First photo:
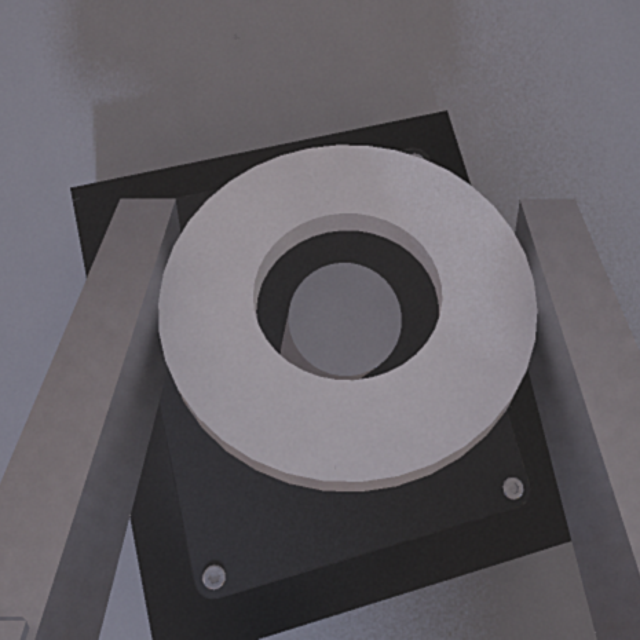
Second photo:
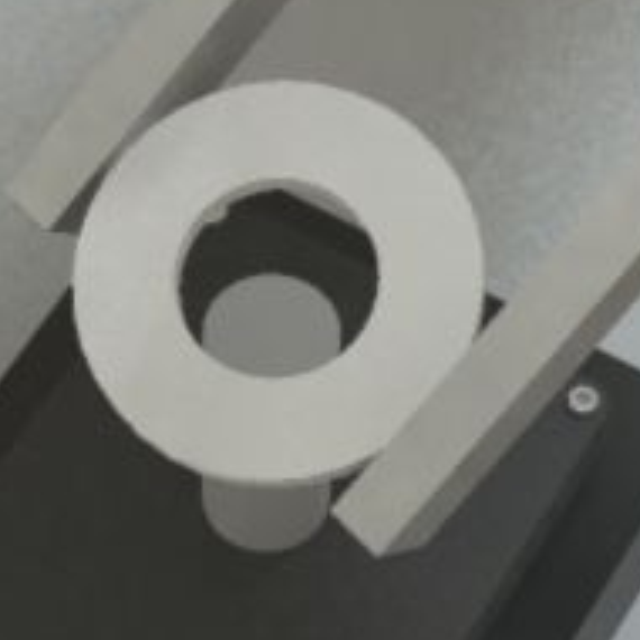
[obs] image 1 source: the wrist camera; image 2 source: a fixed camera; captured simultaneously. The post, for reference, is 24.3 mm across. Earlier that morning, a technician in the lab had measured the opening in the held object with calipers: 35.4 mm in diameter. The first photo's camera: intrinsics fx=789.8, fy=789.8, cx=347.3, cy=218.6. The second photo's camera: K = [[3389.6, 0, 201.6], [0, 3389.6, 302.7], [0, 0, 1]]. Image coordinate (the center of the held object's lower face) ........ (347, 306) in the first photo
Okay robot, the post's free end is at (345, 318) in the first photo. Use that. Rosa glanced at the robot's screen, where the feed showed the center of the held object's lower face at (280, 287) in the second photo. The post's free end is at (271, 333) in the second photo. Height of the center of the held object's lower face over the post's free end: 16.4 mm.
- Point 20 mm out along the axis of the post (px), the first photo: (356, 301)
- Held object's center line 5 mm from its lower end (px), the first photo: (347, 294)
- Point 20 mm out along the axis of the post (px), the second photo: (274, 272)
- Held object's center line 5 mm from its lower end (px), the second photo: (277, 279)
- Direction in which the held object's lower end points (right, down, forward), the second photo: [0.14, 0.26, 0.96]
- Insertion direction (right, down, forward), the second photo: [0.00, 0.52, 0.85]
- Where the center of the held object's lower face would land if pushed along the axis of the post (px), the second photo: (278, 336)
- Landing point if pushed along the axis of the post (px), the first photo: (339, 320)
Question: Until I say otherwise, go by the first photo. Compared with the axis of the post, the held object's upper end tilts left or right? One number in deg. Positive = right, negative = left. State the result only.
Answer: -6
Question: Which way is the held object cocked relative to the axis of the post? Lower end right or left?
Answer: Right
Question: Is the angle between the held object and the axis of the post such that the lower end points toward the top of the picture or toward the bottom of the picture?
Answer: Down
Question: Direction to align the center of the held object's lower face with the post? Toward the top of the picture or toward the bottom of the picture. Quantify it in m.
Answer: 0.0004 m up
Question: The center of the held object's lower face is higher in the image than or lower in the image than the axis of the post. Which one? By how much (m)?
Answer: 0.0004 m lower
